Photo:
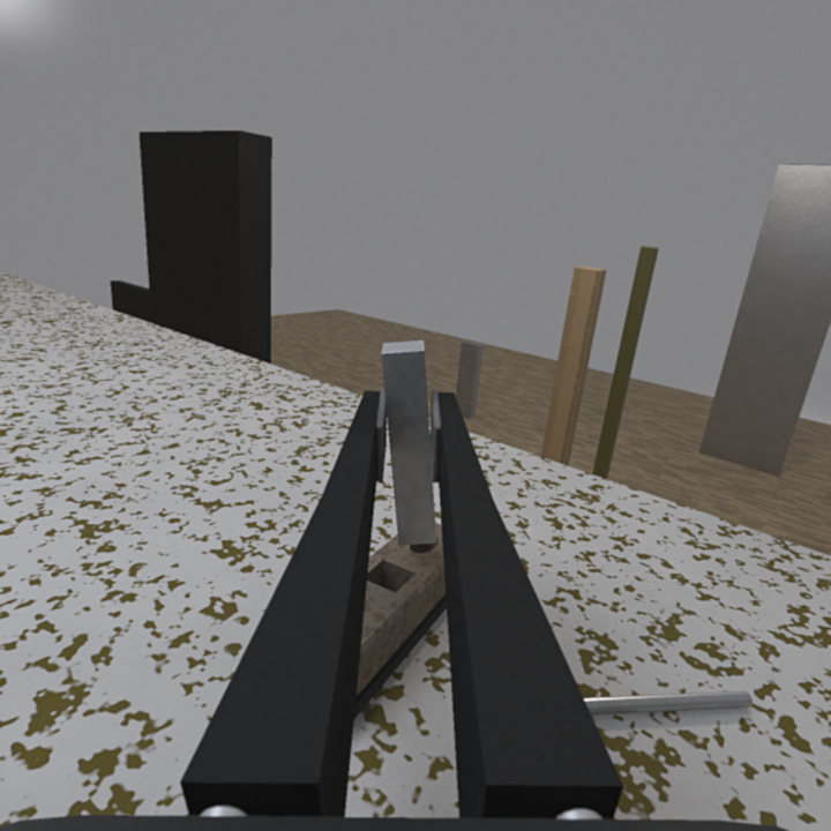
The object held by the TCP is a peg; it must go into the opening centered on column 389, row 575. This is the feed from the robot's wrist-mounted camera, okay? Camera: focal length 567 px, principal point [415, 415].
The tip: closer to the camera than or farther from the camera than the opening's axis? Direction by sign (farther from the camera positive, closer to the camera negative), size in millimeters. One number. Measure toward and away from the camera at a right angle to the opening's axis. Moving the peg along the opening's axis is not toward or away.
11.0
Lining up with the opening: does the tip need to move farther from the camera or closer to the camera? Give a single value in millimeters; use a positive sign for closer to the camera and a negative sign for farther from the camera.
11.0
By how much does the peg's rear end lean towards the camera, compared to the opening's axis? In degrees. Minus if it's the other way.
0.9
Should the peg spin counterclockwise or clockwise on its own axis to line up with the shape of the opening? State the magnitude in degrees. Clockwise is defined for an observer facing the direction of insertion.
29.8° clockwise
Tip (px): [417, 534]
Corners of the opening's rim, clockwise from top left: [361, 578], [383, 559], [415, 573], [395, 593]
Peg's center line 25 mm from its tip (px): [412, 466]
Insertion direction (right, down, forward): [-0.09, 0.94, 0.33]
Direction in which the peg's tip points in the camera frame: [0.07, 0.94, 0.34]
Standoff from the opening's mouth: 9.4 mm
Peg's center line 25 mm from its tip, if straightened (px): [424, 466]
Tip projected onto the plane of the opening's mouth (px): [415, 558]
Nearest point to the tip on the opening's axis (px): [391, 550]
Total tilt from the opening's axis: 9.1°
